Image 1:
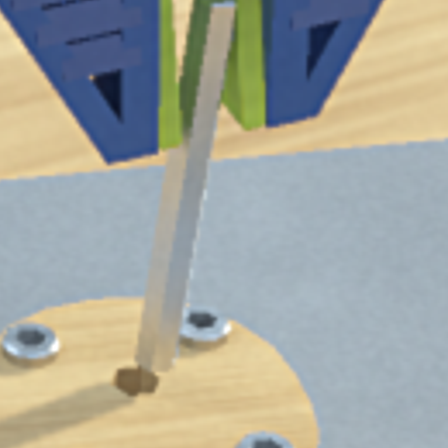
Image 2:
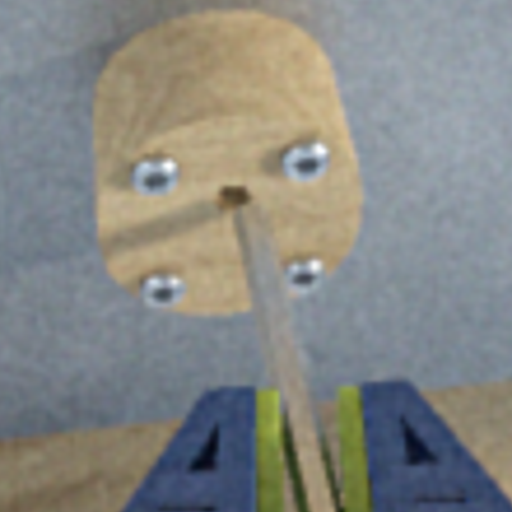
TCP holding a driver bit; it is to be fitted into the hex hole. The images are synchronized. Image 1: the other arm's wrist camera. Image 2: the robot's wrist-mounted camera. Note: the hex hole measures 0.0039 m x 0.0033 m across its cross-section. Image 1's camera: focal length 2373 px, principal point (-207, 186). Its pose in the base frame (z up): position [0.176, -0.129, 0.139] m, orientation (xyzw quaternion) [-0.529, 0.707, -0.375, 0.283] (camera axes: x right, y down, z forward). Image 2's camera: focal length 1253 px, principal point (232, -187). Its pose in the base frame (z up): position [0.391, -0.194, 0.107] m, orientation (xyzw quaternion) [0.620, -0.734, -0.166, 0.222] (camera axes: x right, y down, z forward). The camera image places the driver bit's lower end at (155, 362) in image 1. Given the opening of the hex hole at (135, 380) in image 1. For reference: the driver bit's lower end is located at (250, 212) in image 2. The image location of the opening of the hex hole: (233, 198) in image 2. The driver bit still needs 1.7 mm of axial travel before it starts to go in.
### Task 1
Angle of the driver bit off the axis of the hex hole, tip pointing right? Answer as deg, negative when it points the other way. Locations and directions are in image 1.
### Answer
-3
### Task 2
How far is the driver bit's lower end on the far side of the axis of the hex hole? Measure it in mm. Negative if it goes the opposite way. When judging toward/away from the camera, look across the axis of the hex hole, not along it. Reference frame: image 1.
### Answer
0.4
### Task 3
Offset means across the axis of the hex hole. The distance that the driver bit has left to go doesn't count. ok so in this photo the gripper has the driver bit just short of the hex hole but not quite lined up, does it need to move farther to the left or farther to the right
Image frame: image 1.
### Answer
farther to the left
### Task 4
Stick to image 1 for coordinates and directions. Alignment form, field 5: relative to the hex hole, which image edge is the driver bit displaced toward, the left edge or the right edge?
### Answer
Right edge
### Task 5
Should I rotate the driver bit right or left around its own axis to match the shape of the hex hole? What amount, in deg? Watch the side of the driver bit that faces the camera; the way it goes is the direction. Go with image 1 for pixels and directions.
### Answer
Hard to tell from this view: probably between 16 degrees left and 13 degrees right. A closer look or another angle would help.
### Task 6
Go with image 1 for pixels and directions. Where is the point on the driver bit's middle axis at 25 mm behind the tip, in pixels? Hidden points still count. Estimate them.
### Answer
(203, 71)
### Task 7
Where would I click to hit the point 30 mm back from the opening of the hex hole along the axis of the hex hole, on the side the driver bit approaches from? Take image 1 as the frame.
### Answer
(170, 31)
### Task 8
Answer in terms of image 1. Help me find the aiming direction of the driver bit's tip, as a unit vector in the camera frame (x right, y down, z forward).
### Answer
[-0.05, 0.83, 0.55]
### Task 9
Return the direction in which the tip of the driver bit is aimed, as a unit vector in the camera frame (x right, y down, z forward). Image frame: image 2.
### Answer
[-0.17, -0.51, 0.84]
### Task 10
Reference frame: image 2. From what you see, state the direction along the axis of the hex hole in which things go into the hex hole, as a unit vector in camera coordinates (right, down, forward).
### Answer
[-0.12, -0.52, 0.85]
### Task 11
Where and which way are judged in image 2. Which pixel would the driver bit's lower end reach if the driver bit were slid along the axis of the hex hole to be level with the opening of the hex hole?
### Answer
(247, 198)
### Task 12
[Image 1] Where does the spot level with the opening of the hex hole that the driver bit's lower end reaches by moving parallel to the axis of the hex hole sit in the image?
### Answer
(153, 379)
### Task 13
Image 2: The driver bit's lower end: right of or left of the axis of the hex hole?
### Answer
right
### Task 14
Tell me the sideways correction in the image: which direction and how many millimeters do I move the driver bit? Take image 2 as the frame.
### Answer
Left, 1.3 mm
